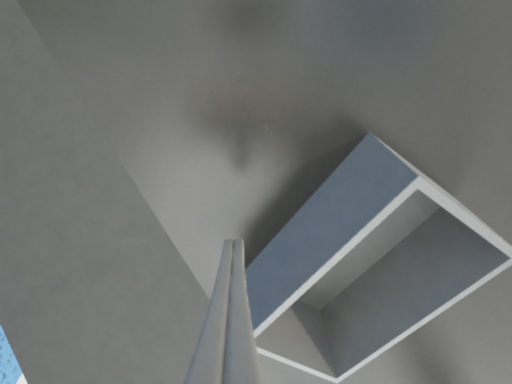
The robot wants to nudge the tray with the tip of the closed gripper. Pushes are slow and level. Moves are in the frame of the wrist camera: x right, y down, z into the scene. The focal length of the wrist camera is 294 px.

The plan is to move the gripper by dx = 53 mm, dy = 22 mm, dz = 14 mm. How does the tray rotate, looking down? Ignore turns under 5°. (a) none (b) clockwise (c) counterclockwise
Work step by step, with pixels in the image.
The push goes from (234, 245) to (338, 284).
In the image, it goes mostly right.
The center of mass is at (349, 260). Projected to the push's height, it's at (362, 292).
The push's line passes through the center of mass.
Pushing right, through the center of mass, slides it with almost no turn.
Answer: a
